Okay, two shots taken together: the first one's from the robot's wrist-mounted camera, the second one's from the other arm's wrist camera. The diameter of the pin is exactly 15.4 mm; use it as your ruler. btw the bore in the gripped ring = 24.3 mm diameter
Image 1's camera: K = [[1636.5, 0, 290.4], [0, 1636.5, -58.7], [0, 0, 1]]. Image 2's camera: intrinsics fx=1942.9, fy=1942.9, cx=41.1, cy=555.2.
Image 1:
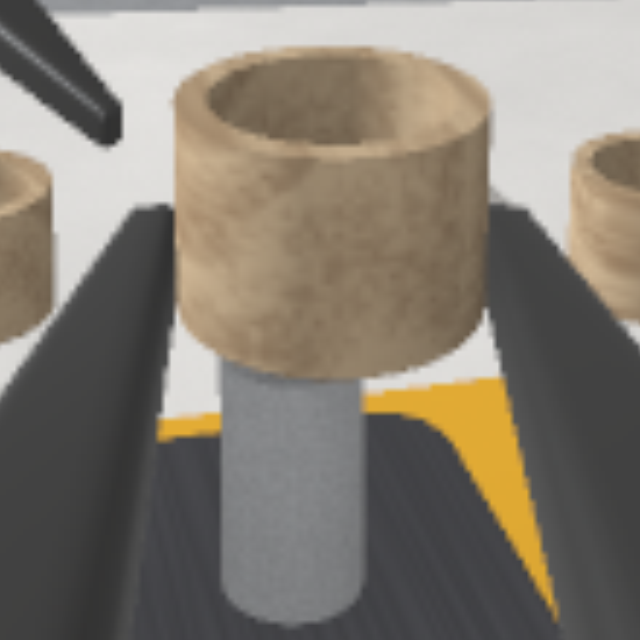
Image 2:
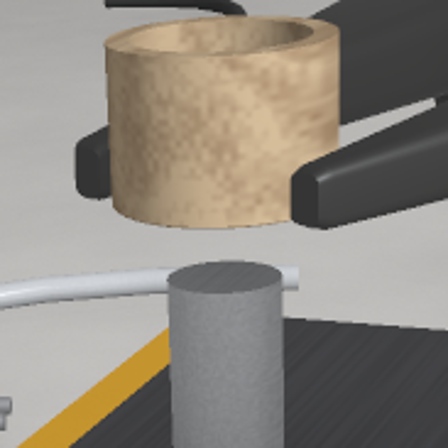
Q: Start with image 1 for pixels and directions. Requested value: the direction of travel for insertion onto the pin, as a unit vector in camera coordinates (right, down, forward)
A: [0.00, 0.96, 0.26]
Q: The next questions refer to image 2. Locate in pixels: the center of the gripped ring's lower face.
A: [224, 199]
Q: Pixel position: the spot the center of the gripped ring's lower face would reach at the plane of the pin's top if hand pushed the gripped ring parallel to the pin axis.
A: [226, 261]
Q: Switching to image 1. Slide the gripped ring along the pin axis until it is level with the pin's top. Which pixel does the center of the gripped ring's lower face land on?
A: [329, 379]
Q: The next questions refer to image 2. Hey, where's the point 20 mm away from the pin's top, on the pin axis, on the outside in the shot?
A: [220, 128]
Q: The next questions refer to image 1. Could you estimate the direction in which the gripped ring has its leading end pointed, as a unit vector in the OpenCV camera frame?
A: [0.00, 0.96, 0.26]
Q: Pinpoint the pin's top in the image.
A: [292, 349]
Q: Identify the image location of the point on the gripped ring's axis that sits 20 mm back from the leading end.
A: [331, 115]
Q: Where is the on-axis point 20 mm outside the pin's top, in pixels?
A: [292, 173]
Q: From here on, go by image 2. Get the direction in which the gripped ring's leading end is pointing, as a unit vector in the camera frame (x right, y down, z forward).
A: [0.06, 0.91, 0.41]
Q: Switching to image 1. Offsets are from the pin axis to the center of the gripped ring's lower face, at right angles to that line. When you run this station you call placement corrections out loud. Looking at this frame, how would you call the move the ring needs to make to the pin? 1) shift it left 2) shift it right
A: 1
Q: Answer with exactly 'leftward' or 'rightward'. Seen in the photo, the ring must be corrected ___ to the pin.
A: leftward
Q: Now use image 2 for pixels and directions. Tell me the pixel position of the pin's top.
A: [224, 276]
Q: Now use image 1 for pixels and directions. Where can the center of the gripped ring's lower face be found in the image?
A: [330, 302]
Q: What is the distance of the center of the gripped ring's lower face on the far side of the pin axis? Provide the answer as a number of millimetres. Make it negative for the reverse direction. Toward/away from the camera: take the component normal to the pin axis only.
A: -6.1
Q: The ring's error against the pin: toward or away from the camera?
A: Toward
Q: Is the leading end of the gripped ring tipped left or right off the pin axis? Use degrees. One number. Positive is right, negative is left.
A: 0
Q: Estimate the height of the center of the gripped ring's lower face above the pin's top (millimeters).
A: 8.7 mm
